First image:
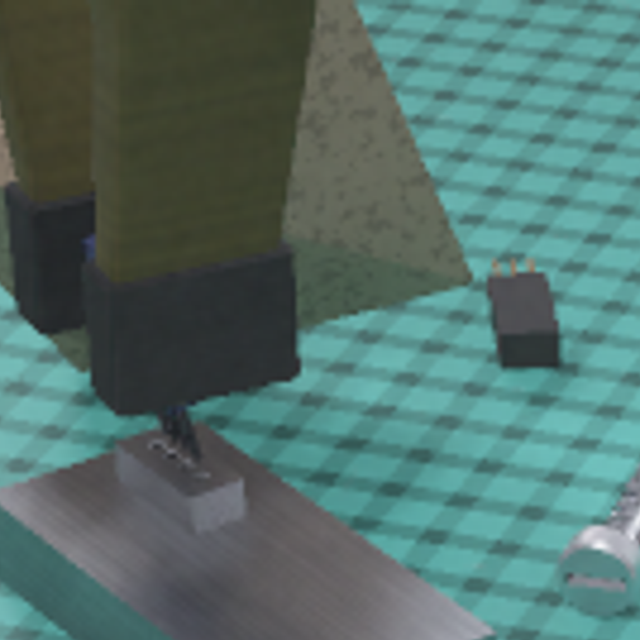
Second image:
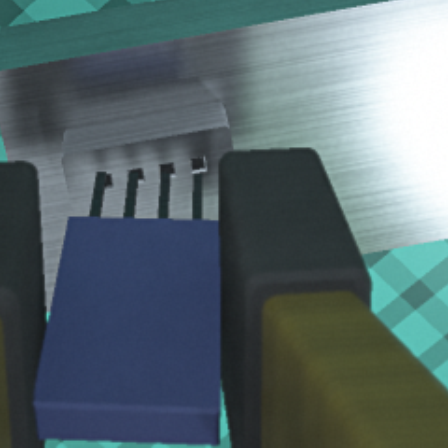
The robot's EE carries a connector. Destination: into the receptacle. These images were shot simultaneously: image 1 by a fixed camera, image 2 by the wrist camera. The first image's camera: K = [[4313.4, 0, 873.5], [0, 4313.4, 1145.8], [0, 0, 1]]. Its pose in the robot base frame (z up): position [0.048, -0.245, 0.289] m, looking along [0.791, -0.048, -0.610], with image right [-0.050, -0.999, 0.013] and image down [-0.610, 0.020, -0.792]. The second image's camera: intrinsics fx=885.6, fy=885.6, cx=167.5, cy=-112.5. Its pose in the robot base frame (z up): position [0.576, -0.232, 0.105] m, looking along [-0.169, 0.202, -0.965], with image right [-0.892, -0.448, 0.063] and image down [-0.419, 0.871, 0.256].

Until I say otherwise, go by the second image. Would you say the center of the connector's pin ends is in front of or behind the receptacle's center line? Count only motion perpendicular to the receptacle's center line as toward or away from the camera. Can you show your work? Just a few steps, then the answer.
The second image: tip at (149, 176), receptacle at (151, 173)
The first image: tip at (182, 445), receptacle at (178, 460)
Let g be the gap along the axis, d the offset away from the second image's camera, and s the offset to the right in the second image
s ≈ -0.2 mm
In the second image it looks 0.3 mm out along the axis: 0.54 g + 0.84 d = 0.3
In the first image it looks 1.9 mm out along the axis: 0.88 g - 0.19 d - 0.44 s = 1.9
Solving: g = 1.9 mm, d = -0.8 mm
Answer: in front
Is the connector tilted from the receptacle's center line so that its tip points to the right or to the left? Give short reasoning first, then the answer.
Tip at (149, 176)
20 mm back along its center line: (134, 339)
If it were straight, that would be at (159, 308)
The difference has a component of 27.5 px to the left
At about 11.47 px/mm, that's 27.5 / 11.47 = 2.4 mm
Its tail end leans asin(2.4 / 20) = 7° that way, so its tip points to the right
Answer: right
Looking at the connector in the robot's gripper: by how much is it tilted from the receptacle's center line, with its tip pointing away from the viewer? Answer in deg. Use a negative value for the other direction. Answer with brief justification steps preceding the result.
Tip at (149, 176)
20 mm back along its center line: (134, 339)
If it were straight, that would be at (159, 308)
The difference has a component of 32.9 px away from the viewer
At about 9.61 px/mm, that's 32.9 / 9.61 = 3.4 mm
Its tail end leans asin(3.4 / 20) = 10° that way, so its tip points toward the viewer
Answer: -10
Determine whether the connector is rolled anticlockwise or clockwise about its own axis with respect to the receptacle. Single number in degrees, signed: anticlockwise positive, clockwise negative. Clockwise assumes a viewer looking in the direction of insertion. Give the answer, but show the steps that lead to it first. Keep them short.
Across its tip, its midline runs from (96, 175) to (202, 177)
Matched to the receptacle, that would run from (97, 181) to (202, 171)
So it's rolled about 8° clockwise
Answer: -8
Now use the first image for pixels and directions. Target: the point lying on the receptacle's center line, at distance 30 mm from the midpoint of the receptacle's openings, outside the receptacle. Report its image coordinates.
(158, 246)
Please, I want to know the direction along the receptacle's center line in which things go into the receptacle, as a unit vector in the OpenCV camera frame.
[-0.01, 0.79, 0.61]
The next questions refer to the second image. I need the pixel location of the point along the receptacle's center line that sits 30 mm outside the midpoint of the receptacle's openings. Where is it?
(168, 391)
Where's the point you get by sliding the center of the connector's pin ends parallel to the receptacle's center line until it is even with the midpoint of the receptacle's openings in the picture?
(148, 166)
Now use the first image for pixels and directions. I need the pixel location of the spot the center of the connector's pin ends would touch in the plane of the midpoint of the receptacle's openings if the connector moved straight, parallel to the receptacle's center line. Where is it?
(183, 458)
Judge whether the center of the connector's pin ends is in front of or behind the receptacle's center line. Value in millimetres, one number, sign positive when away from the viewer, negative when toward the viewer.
0.5
